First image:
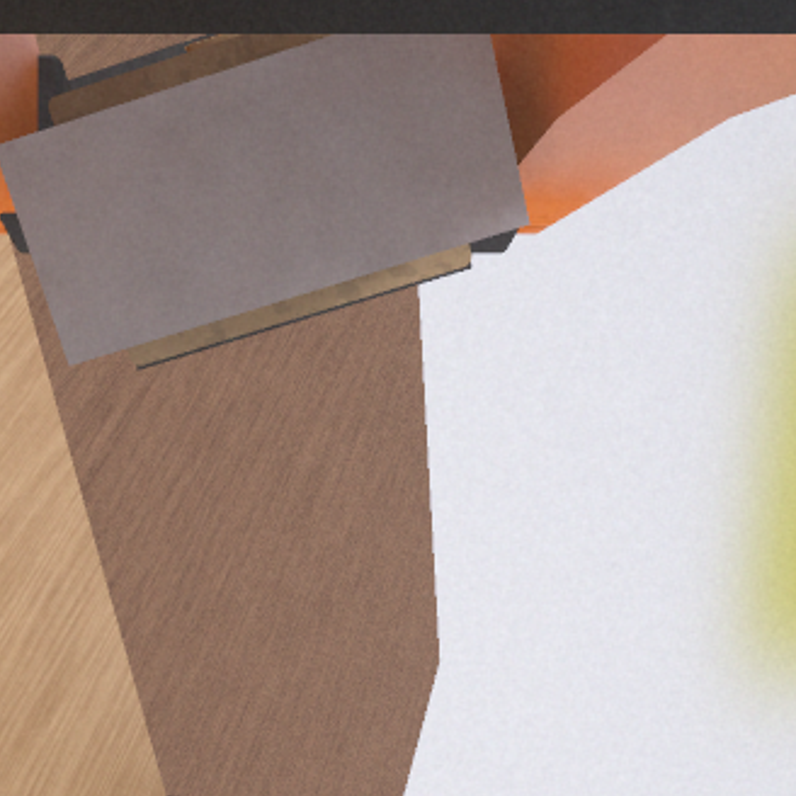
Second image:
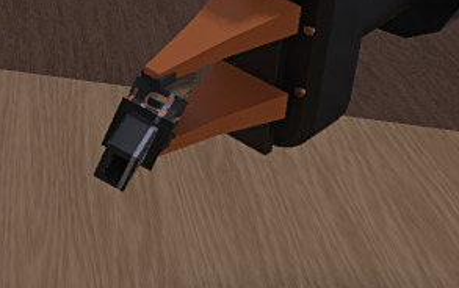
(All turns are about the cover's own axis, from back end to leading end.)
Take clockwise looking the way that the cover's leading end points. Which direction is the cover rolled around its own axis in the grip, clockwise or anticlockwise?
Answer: anticlockwise

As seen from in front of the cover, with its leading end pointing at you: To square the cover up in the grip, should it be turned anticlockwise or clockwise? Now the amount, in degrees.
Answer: 17° anticlockwise

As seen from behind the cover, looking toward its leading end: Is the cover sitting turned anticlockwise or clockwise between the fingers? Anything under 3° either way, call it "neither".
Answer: anticlockwise

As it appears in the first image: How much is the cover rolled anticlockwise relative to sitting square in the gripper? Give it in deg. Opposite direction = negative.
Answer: +17
